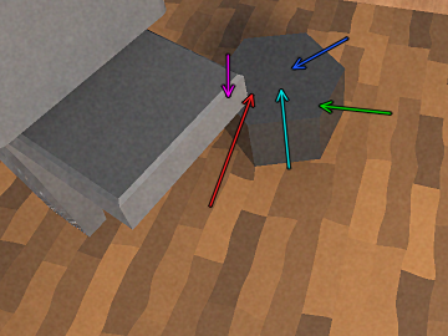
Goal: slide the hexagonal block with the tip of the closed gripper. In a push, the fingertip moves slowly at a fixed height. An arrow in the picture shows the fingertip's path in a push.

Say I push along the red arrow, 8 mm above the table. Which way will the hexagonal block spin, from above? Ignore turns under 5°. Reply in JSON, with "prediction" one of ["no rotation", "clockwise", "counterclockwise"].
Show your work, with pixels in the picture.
The push goes from (210, 206) to (251, 95).
In the picture, it goes mostly up.
The center of mass is at (281, 97). Projected to the push's height, it's at (282, 106).
The push's line passes left of the center of mass.
Pushing up, left of the center of mass, turns it clockwise.
Answer: {"prediction": "clockwise"}
